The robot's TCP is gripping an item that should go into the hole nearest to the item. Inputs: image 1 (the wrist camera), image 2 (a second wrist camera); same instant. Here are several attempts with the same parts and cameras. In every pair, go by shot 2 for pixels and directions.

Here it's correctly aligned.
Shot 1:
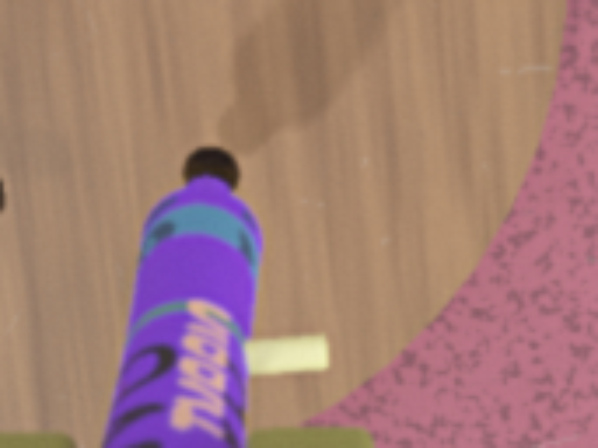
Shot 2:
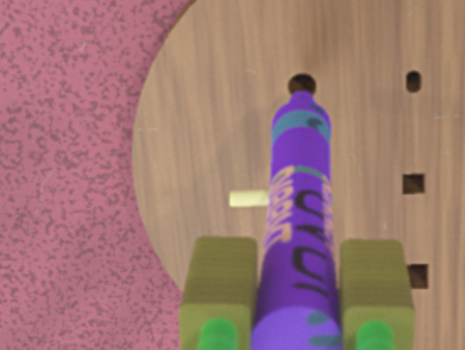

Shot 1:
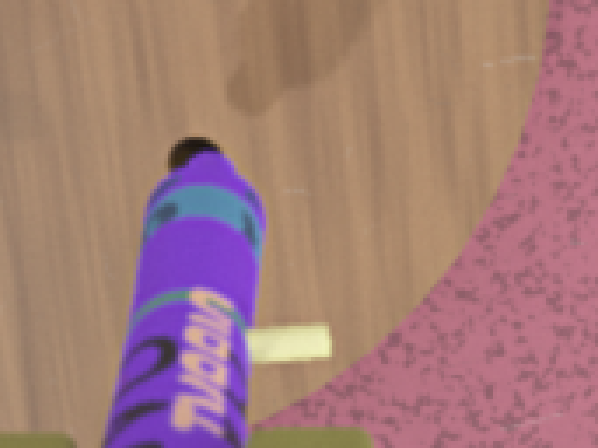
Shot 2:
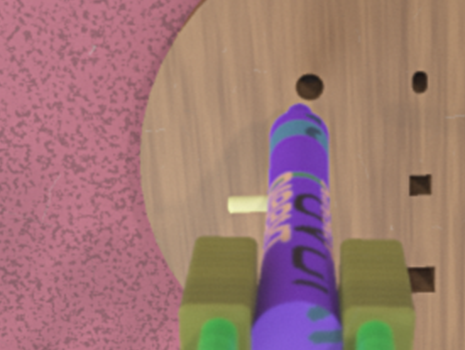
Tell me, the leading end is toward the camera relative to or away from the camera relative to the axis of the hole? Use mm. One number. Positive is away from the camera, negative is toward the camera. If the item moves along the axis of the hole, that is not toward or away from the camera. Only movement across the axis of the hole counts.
2

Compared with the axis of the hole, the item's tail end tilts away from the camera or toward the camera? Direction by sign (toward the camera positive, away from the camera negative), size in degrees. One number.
0

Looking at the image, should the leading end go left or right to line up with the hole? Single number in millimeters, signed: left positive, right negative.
-2

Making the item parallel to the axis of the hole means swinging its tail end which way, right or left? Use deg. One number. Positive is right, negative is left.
0

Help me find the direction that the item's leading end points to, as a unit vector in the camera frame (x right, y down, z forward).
[-0.02, -0.35, 0.94]
